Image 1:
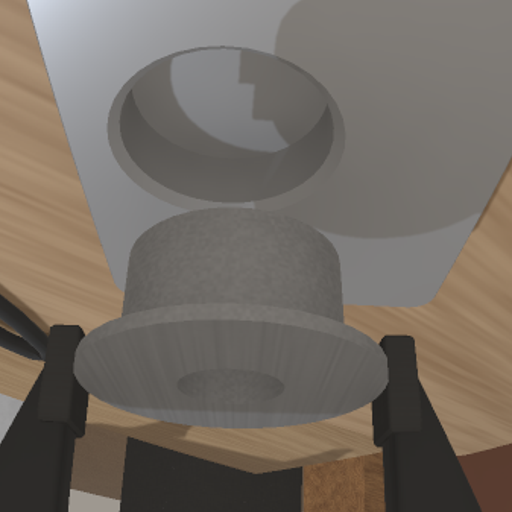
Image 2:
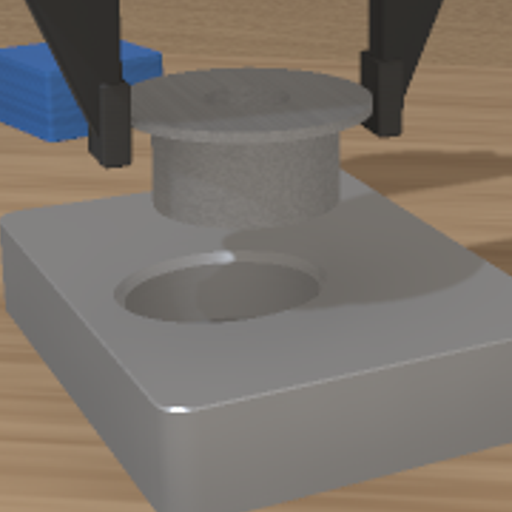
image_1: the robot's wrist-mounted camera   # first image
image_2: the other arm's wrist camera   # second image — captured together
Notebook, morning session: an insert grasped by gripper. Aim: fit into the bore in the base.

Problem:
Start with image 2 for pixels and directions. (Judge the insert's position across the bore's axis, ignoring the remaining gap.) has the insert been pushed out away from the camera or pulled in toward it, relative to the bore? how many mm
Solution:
pulled in toward the camera, 7.8 mm

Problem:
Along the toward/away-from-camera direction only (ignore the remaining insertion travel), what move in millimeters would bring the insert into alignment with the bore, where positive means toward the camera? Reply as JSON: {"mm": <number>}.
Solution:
{"mm": -7.8}

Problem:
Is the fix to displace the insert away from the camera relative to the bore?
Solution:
Yes

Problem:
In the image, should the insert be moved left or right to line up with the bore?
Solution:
Left

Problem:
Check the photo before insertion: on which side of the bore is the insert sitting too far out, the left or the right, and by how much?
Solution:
The right, 5.1 mm

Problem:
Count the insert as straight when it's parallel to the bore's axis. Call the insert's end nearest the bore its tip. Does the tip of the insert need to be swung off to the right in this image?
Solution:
Yes.
